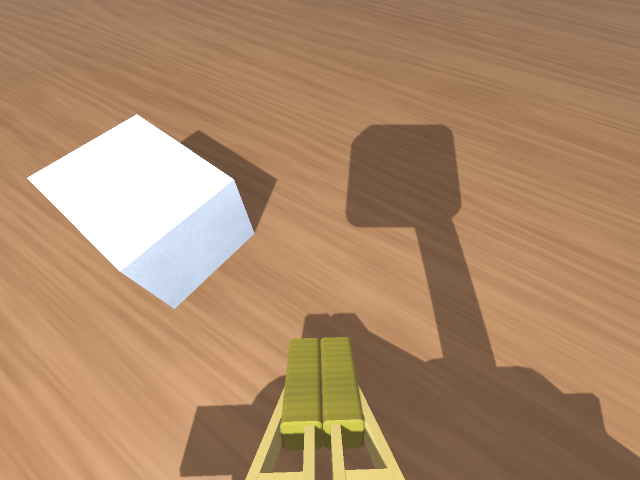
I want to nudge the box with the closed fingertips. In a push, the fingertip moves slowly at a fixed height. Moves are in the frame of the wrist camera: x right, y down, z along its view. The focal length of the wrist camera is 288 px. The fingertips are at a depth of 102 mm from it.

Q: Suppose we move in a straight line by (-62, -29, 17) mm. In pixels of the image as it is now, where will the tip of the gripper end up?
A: (169, 263)

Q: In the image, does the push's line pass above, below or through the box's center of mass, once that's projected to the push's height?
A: Below it

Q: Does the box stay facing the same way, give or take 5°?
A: No
